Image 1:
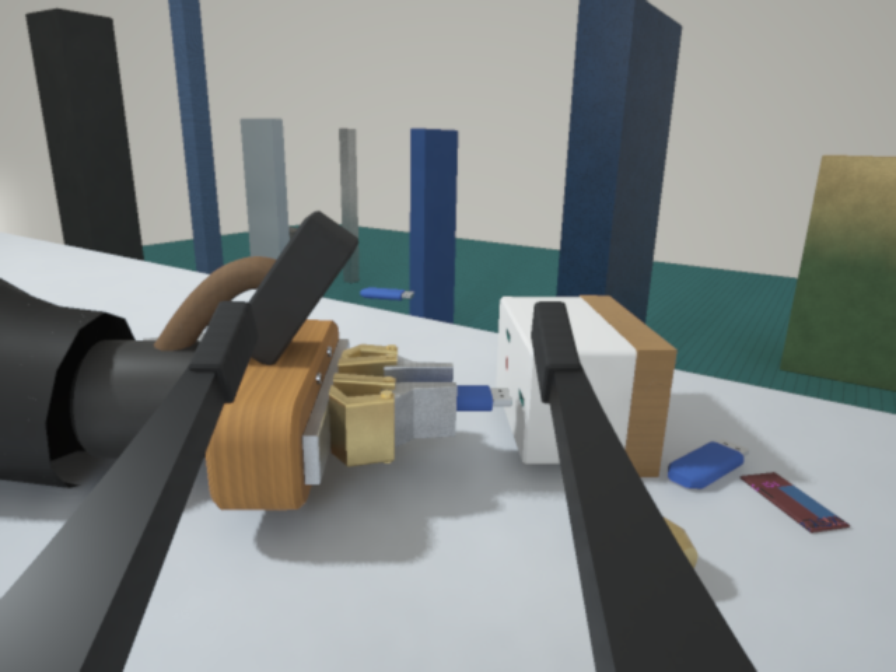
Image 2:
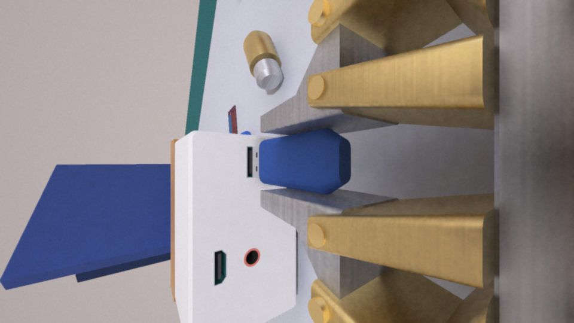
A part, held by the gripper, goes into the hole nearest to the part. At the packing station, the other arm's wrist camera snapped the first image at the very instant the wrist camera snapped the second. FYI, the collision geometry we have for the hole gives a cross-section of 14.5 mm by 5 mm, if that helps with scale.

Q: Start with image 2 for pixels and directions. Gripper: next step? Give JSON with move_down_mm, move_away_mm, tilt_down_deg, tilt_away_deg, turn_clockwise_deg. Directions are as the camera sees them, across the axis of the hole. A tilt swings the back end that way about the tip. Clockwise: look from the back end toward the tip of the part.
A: {"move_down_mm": 0.0, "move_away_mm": 0.2, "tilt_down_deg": 0, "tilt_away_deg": 0, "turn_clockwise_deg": 0}
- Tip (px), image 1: (510, 397)
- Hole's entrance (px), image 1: (521, 398)
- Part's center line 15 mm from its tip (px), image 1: (477, 398)
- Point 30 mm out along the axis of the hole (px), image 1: (456, 398)
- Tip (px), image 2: (256, 161)
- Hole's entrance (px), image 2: (252, 162)
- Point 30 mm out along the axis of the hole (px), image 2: (288, 162)
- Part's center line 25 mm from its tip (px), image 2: (288, 161)
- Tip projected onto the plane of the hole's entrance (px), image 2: (251, 161)
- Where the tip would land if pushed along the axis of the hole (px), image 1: (521, 397)
